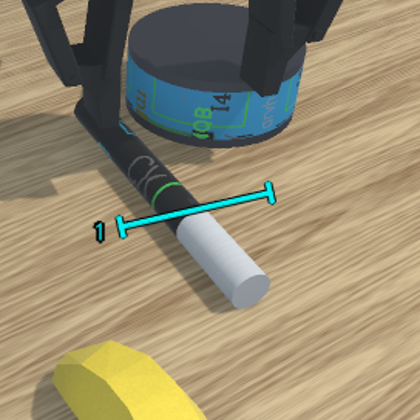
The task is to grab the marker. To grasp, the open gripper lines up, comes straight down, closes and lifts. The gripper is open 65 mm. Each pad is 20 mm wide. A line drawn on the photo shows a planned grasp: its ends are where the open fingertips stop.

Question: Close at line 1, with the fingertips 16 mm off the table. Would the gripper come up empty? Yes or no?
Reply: Yes
